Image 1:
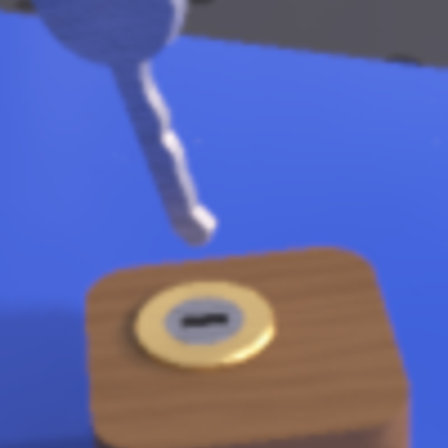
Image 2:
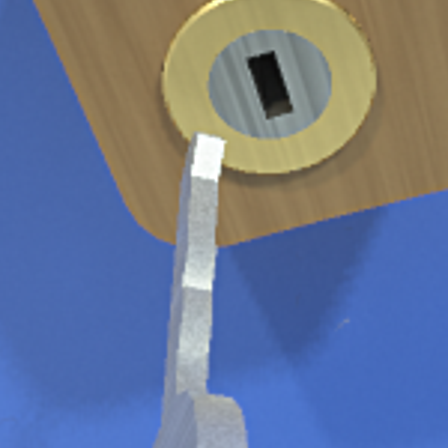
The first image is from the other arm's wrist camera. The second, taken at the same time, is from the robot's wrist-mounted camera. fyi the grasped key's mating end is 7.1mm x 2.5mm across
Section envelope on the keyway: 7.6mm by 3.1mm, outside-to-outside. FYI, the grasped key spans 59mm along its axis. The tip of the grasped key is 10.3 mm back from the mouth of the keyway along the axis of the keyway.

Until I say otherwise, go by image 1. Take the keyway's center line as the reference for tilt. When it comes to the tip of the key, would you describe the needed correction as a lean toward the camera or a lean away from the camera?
Away
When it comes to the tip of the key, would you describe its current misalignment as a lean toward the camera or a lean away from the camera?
Toward
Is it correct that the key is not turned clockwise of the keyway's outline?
No
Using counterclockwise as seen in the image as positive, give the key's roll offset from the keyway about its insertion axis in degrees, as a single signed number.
-33
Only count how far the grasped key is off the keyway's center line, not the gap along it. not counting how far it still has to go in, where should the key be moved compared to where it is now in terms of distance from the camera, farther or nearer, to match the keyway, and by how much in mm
nearer, 7 mm
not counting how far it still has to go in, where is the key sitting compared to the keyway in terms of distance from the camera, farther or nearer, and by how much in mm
farther, 7 mm
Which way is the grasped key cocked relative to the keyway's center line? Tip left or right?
right
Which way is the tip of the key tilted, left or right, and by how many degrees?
Right, 15 degrees
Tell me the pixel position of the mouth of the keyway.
(204, 320)
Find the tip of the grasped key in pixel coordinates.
(201, 243)
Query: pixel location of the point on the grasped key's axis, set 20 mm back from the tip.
(159, 135)
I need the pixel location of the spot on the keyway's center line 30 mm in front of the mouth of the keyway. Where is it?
(190, 162)
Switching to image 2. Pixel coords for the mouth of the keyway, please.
(270, 85)
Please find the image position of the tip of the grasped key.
(204, 140)
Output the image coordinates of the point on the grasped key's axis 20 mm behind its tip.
(193, 297)
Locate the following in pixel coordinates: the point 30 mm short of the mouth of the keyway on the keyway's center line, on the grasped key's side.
(292, 232)
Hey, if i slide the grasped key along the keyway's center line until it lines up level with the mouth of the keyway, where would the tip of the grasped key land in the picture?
(202, 97)
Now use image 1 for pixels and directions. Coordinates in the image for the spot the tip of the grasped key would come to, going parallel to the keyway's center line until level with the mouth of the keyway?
(205, 294)
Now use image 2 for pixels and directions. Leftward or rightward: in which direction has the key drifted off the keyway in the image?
Leftward
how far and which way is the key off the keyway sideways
7 mm left
